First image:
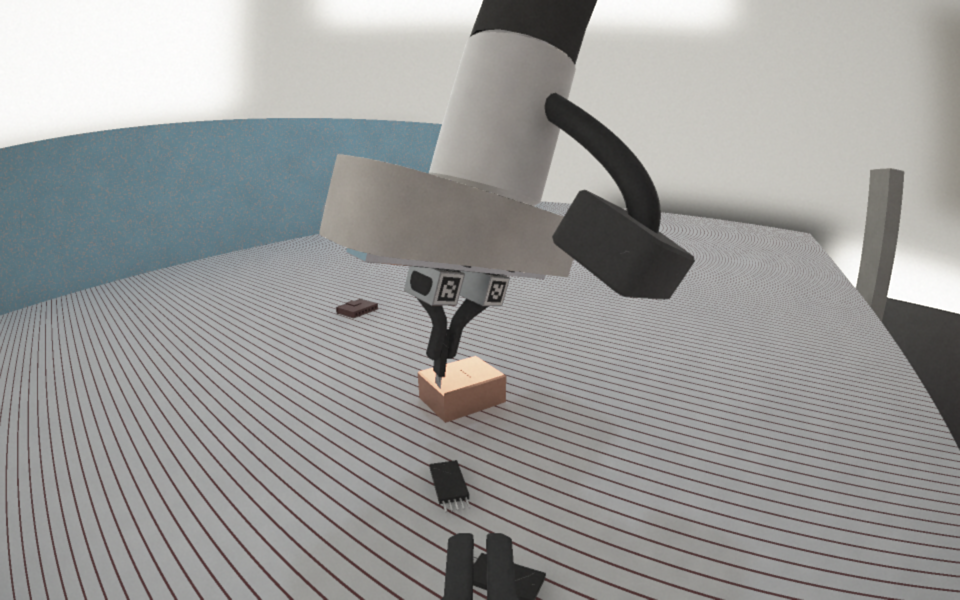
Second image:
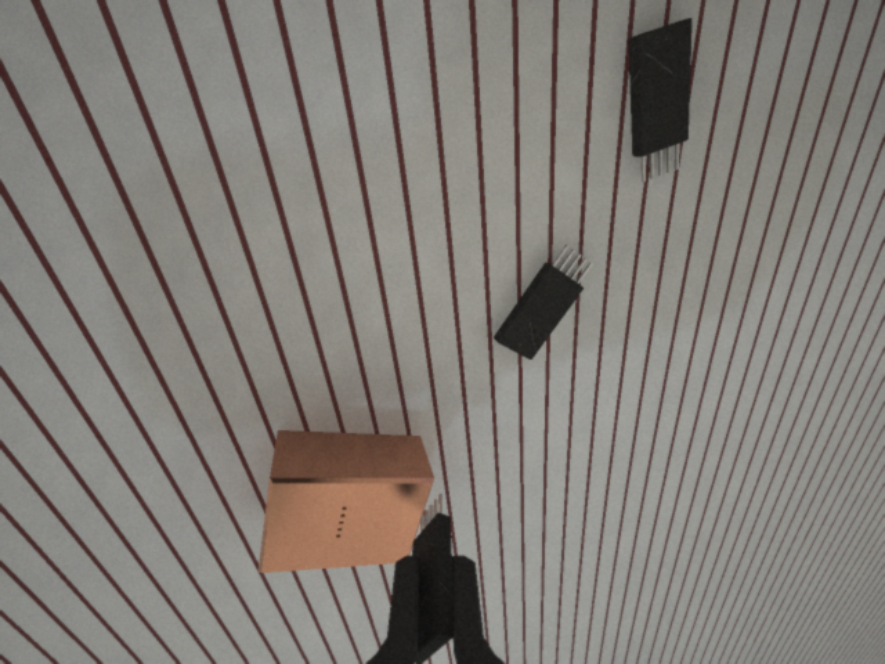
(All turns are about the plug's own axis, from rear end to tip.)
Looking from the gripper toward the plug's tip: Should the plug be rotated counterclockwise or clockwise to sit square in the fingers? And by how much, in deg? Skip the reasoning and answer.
Counterclockwise, 29.2 deg
